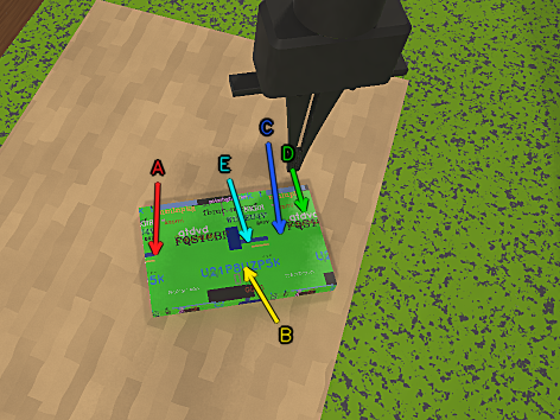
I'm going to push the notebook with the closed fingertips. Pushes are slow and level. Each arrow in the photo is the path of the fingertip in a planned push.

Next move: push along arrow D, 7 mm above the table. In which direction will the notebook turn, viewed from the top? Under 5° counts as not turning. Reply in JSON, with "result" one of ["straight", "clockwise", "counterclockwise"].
{"result": "clockwise"}
